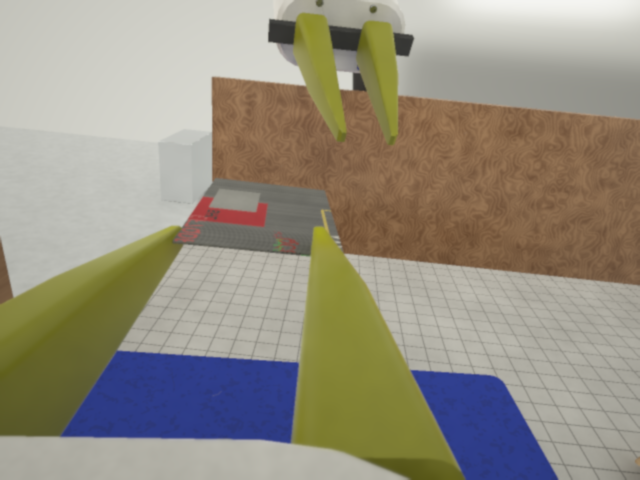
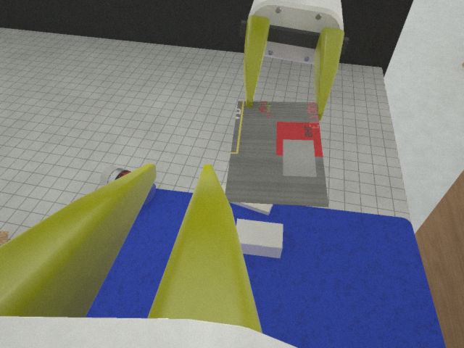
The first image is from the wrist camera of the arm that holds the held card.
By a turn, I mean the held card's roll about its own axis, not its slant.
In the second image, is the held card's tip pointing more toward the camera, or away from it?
Toward

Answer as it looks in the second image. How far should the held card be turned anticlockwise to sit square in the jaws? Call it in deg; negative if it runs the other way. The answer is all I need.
-7

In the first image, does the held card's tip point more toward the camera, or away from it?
Away

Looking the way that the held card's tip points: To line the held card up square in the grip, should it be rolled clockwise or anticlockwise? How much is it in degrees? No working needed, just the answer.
7° anticlockwise
